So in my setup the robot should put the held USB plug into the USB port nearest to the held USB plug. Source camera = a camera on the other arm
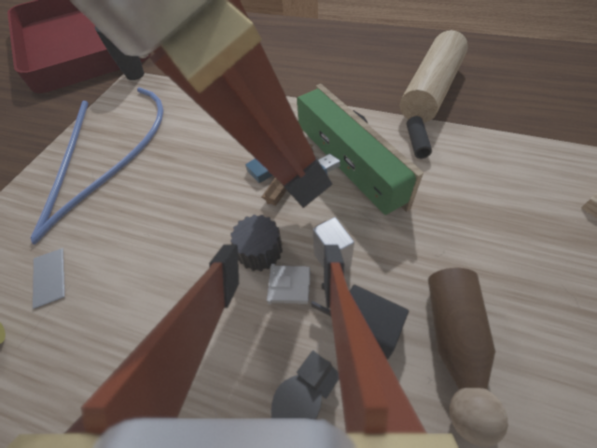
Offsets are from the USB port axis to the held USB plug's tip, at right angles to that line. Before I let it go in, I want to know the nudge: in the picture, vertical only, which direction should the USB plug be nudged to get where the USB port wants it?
Down

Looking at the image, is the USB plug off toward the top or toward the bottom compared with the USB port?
It's off toward the top of the image.

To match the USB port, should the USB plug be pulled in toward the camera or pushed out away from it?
Pushed out

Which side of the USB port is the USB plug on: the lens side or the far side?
the lens side

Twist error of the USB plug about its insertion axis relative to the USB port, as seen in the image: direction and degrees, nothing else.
counterclockwise 16.3°

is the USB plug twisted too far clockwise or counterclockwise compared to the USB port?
counterclockwise

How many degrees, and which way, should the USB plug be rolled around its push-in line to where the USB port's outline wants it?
16.3° clockwise.

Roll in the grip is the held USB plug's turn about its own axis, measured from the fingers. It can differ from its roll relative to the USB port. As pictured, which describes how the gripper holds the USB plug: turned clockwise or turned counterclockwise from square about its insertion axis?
It's held turned counterclockwise from square.
